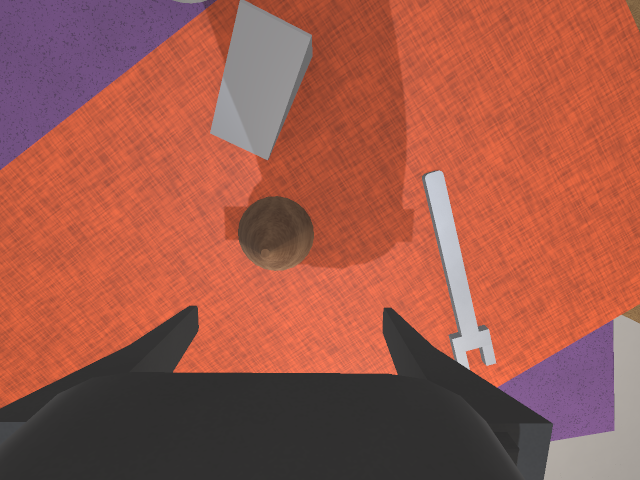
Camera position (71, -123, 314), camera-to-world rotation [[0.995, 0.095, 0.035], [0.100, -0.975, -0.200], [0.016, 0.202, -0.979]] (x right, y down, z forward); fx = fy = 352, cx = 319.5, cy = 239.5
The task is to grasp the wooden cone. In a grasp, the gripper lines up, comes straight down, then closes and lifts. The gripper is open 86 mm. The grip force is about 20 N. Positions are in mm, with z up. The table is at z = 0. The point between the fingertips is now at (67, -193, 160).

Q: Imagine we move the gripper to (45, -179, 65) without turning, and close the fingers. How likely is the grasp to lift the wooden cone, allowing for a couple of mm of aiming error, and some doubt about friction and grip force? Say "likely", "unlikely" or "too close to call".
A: too close to call

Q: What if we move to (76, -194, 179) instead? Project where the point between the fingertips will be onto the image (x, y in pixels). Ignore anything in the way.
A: (309, 341)

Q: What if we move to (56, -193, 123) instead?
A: (276, 289)

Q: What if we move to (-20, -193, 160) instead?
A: (102, 301)

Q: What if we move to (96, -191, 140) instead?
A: (348, 303)
